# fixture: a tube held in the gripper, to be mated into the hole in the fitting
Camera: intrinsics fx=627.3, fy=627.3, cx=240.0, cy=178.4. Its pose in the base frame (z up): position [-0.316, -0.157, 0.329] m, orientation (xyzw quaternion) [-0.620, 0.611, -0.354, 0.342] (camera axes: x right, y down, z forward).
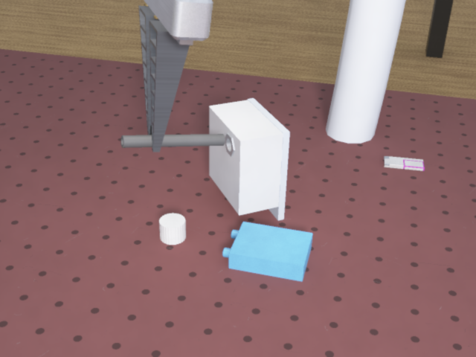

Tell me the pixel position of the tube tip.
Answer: (222, 139)

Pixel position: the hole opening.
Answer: (228, 145)

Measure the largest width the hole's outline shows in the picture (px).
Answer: 13

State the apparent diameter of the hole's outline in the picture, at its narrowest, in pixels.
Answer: 4

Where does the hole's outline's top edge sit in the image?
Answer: (227, 138)

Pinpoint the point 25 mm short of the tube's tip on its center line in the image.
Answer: (195, 140)

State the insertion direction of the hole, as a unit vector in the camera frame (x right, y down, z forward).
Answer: [0.92, -0.19, 0.35]

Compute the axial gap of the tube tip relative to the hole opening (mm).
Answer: 3.7

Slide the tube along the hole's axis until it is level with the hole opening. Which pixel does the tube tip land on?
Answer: (226, 139)

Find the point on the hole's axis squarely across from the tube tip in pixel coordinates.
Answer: (224, 145)

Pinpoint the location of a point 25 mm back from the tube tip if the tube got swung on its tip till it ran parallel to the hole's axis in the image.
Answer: (195, 144)

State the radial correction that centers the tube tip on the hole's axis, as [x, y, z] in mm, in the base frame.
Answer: [-4.4, -1.9, -3.4]

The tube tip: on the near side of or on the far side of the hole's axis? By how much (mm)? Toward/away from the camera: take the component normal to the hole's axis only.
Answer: Unclear from this view: probably between 6.0 mm to the near side and 5.0 mm to the far side. A closer look or another angle would help.

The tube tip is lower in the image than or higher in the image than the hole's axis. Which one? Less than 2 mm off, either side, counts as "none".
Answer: Higher

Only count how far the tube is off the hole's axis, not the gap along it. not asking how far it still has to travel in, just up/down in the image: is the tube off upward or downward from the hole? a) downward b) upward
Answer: b

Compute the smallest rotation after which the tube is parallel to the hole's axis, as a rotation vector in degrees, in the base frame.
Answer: [-8, -4, 1]

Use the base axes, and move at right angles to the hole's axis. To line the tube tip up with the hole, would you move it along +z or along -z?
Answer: -z

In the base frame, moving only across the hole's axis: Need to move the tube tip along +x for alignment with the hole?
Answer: No

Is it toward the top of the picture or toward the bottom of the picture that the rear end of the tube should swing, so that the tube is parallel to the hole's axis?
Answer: Down

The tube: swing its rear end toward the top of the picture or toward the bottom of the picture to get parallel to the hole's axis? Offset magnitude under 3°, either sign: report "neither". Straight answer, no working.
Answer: Down
